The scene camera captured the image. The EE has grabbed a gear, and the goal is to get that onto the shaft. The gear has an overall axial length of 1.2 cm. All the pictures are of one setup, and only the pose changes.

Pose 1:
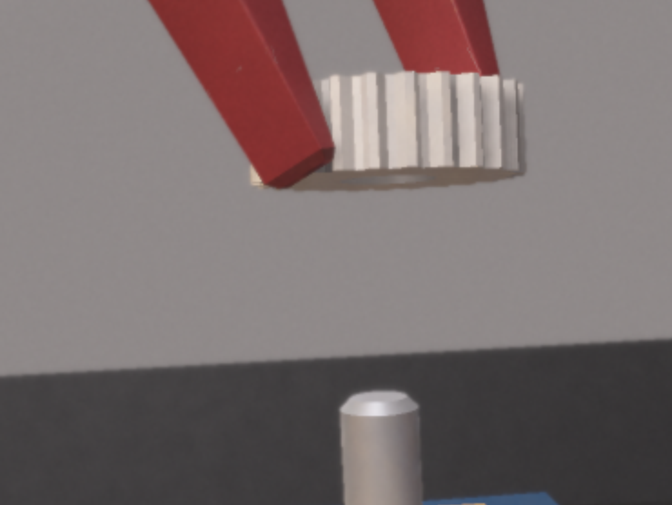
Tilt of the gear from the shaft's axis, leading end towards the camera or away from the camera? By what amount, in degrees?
7.9° towards
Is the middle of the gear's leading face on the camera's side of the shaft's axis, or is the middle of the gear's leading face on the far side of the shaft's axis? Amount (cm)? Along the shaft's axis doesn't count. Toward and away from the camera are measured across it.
0.45 cm to the far side
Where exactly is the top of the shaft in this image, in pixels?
(378, 396)
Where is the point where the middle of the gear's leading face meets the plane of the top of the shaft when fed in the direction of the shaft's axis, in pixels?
(397, 389)
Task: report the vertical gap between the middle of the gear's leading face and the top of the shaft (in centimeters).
3.02

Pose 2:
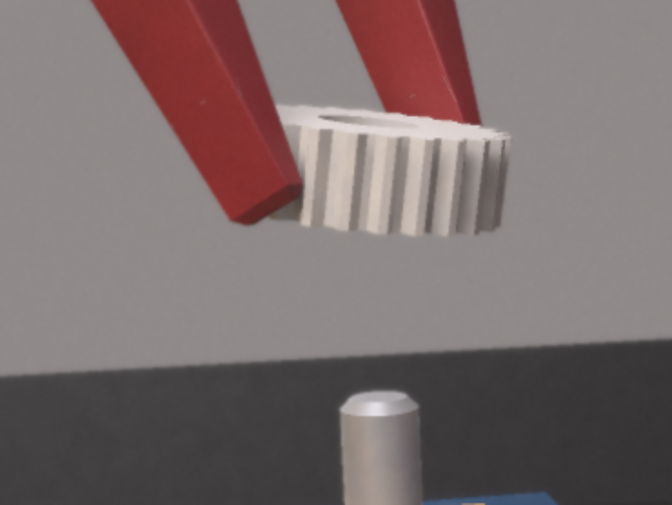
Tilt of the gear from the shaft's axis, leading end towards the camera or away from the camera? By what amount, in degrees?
4.0° away
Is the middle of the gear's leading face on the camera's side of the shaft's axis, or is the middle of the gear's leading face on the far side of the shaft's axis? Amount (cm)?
0.22 cm to the camera's side
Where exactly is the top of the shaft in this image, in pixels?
(378, 396)
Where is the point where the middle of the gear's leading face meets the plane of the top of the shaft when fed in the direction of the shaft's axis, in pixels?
(368, 400)
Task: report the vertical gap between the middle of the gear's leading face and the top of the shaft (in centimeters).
2.66

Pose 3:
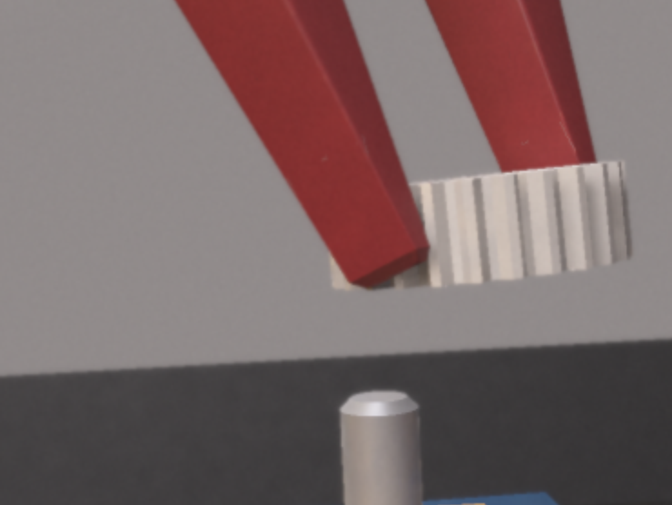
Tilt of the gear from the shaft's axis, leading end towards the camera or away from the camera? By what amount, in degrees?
2.8° towards
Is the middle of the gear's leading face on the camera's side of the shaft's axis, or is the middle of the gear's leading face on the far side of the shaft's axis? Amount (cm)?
1.32 cm to the camera's side
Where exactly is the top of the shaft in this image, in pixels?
(378, 396)
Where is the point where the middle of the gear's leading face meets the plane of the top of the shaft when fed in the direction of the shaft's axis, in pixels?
(486, 412)
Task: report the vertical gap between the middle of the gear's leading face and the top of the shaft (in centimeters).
1.88

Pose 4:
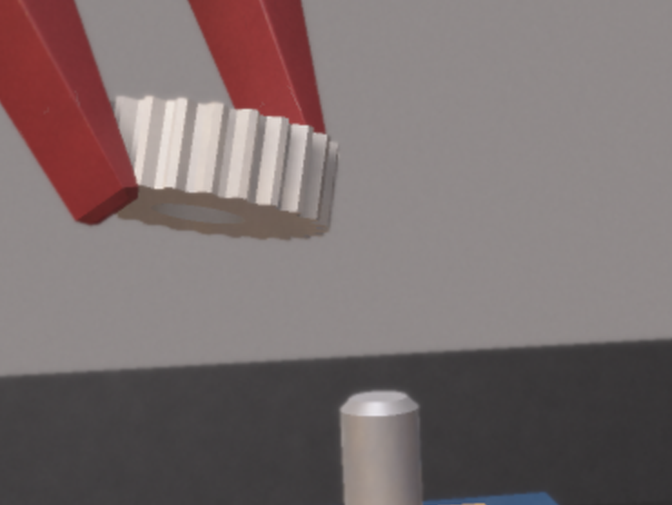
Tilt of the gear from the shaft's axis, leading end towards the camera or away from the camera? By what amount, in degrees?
13.9° towards
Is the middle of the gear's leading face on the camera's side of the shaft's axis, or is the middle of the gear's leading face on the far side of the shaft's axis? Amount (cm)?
1.15 cm to the far side
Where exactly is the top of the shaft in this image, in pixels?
(378, 396)
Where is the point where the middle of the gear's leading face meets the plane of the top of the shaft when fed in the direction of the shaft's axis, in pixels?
(208, 390)
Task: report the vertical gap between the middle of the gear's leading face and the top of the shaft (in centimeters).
2.63

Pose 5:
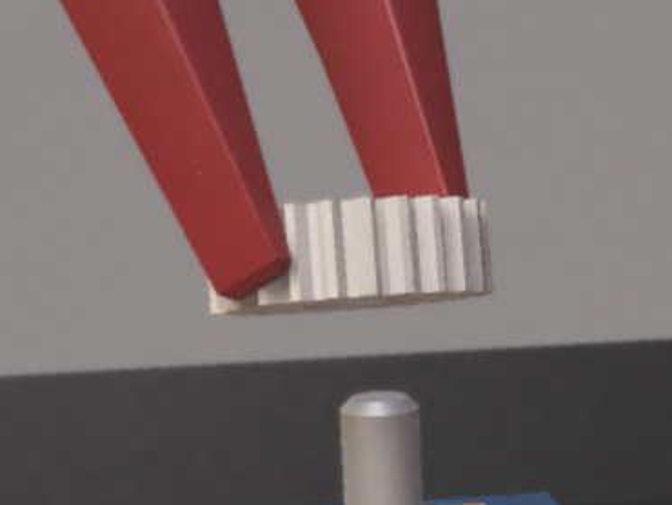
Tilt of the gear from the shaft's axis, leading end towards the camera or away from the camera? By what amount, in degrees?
10.6° towards
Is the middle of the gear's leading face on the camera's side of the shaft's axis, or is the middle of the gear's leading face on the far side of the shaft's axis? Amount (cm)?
0.41 cm to the camera's side
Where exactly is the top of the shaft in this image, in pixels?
(378, 396)
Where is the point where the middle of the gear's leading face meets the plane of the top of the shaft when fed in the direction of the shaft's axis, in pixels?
(356, 403)
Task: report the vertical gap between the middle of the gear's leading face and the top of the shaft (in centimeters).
1.39

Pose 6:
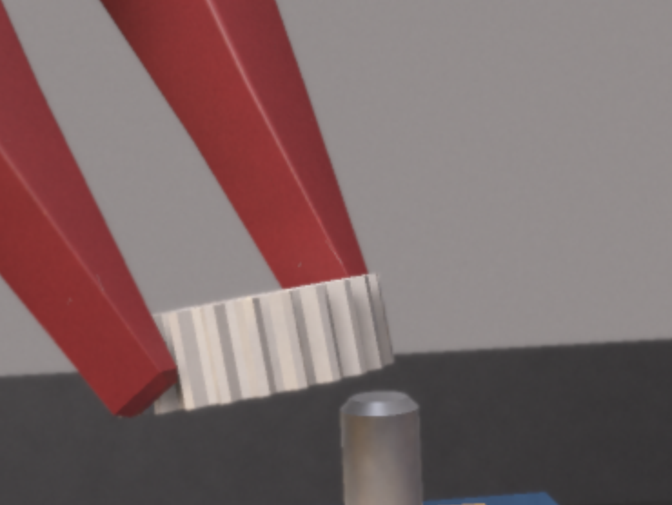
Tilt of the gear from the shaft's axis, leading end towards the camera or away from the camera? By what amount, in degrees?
6.5° towards
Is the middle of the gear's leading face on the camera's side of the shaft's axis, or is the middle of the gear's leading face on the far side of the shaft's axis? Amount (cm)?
0.63 cm to the camera's side
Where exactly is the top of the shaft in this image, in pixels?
(378, 396)
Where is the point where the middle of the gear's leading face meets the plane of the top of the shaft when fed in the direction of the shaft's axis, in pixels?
(256, 412)
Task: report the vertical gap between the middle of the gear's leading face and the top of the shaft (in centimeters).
0.35

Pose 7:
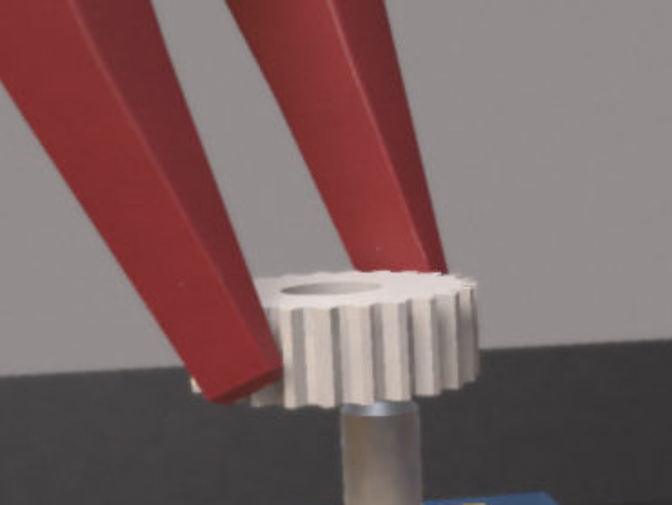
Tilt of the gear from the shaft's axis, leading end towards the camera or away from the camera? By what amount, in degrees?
0.0°
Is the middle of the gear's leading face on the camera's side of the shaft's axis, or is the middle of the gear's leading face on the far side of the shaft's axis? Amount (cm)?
0.82 cm to the camera's side
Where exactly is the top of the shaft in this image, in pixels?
(378, 396)
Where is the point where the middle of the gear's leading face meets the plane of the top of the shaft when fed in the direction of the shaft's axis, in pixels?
(337, 410)
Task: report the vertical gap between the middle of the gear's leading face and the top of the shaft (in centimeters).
0.46
